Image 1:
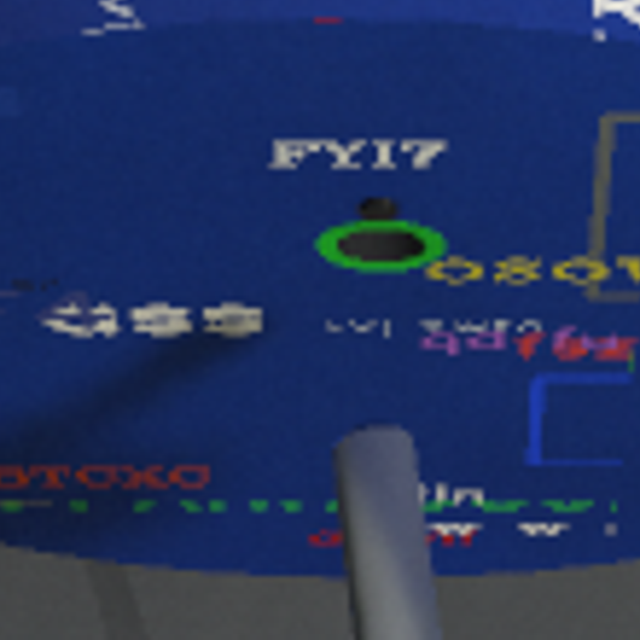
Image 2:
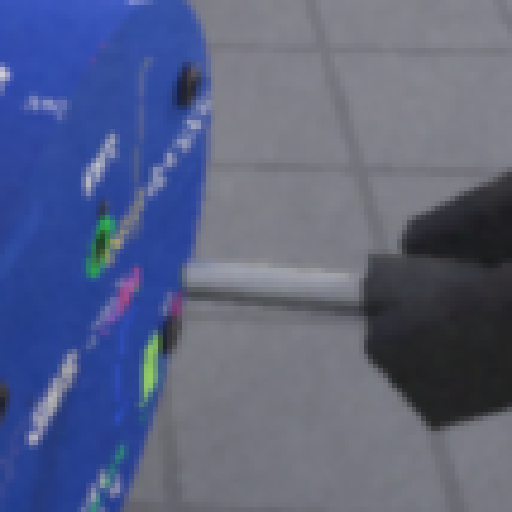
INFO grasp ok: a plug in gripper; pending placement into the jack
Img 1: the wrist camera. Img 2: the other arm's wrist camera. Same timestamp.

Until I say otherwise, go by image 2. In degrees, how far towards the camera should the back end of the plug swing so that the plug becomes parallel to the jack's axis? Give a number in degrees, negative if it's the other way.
+1

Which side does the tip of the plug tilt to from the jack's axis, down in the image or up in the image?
down

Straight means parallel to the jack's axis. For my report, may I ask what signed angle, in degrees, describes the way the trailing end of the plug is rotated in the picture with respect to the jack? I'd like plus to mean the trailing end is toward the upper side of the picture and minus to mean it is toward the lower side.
+12°
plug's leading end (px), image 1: (370, 435)
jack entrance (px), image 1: (381, 245)
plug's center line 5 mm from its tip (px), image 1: (384, 541)
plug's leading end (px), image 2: (181, 279)
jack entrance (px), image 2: (100, 247)
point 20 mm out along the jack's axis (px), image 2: (293, 308)
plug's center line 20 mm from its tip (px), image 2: (391, 298)
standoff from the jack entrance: 8.8 mm
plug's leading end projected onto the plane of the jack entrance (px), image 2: (98, 253)
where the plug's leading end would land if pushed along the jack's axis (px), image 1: (374, 249)

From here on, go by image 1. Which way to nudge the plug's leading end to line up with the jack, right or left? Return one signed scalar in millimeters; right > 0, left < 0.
+0.4
